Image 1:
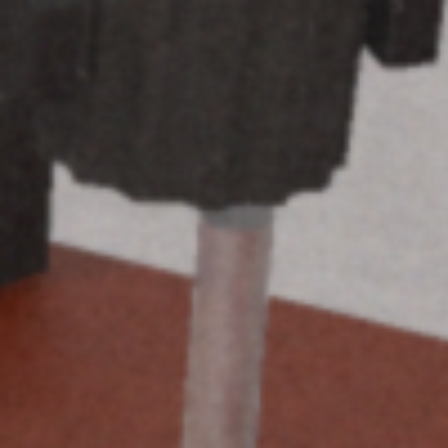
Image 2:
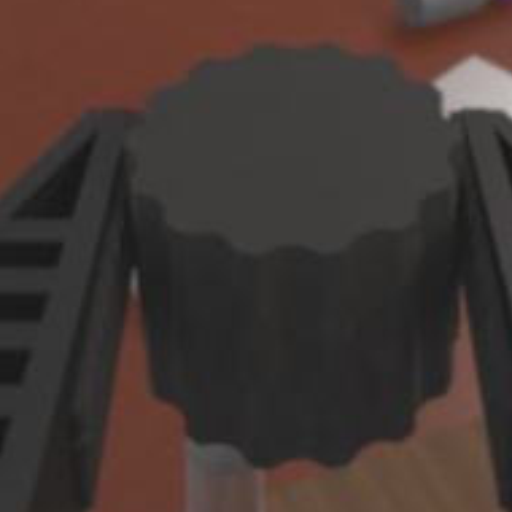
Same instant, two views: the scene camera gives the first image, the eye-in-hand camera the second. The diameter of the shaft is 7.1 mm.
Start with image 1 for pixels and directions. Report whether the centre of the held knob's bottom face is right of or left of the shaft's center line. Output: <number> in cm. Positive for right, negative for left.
-0.50
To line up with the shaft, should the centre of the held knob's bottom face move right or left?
Right
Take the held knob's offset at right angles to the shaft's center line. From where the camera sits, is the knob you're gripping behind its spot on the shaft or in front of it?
In front
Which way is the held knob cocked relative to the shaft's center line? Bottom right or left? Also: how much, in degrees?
2.4° left
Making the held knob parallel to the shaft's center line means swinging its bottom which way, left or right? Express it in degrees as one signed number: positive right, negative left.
2.4
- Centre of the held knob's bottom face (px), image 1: (188, 145)
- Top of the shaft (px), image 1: (236, 214)
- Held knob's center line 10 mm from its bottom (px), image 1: (200, 41)
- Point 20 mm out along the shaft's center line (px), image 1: (252, 12)
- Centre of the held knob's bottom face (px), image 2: (300, 334)
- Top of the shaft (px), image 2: (224, 443)
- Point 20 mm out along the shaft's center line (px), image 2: (222, 272)
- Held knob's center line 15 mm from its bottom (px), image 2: (295, 203)
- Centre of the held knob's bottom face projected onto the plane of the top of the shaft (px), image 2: (299, 411)
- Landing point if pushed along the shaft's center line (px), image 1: (181, 239)
